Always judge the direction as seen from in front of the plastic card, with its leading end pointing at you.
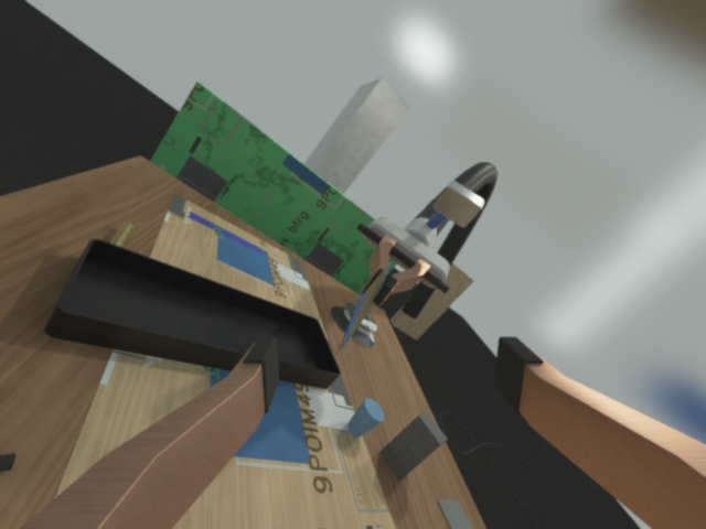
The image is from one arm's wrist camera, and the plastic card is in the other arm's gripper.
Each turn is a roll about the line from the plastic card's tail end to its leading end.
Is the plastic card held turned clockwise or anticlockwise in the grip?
Anticlockwise

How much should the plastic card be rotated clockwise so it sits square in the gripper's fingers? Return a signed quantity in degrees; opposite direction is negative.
12
